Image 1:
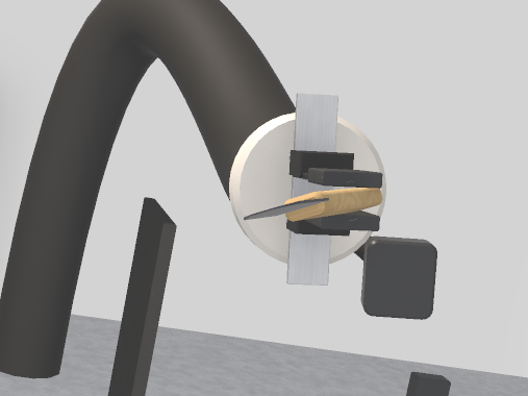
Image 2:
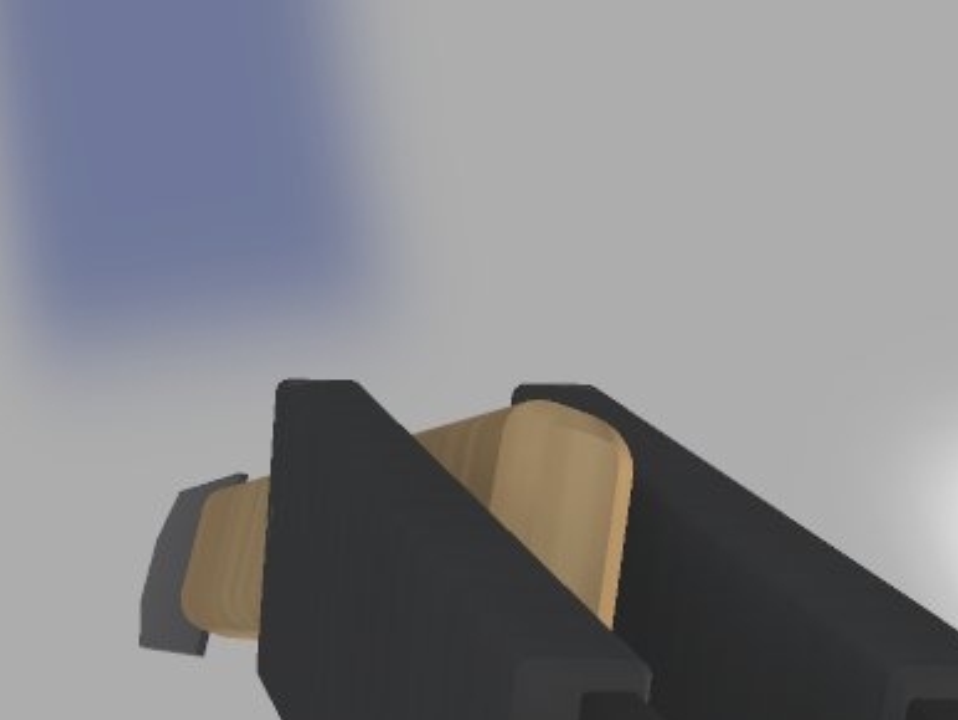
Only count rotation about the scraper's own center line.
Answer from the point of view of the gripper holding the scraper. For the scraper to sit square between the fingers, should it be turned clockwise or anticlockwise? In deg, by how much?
19.3° anticlockwise
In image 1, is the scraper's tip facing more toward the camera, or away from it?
toward
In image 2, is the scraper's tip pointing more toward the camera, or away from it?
away
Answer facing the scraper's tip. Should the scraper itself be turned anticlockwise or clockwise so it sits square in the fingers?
clockwise
